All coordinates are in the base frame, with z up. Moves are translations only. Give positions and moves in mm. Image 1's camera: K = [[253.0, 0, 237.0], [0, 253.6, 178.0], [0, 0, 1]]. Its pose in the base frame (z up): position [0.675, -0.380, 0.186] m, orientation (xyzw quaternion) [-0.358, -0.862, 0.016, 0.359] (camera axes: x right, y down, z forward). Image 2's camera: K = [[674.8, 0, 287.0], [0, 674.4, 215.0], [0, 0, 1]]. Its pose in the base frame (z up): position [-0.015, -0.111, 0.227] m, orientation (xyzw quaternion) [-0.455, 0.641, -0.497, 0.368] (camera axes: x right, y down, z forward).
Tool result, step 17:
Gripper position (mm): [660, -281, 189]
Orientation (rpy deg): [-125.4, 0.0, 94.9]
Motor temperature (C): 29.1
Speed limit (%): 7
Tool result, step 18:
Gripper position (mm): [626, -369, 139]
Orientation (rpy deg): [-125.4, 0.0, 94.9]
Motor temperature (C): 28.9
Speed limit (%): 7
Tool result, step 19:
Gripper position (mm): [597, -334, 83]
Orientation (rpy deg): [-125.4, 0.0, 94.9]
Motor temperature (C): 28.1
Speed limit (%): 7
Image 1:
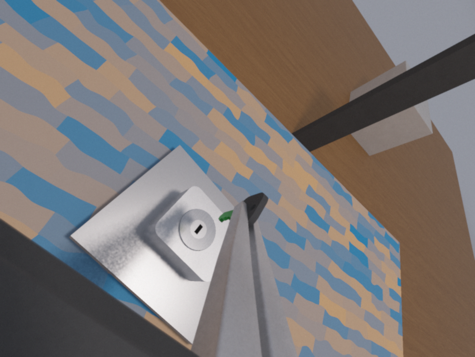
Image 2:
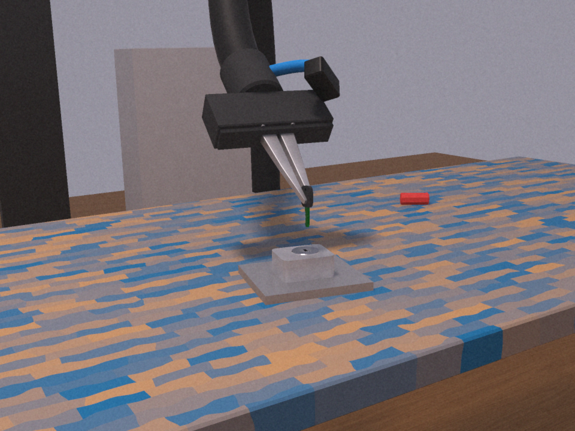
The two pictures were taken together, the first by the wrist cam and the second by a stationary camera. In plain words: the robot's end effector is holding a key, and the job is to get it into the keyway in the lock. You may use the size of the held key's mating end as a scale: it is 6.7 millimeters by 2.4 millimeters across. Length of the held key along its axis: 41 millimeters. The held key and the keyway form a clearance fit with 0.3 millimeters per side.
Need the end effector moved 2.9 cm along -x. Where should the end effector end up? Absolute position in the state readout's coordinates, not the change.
[568, -334, 83]
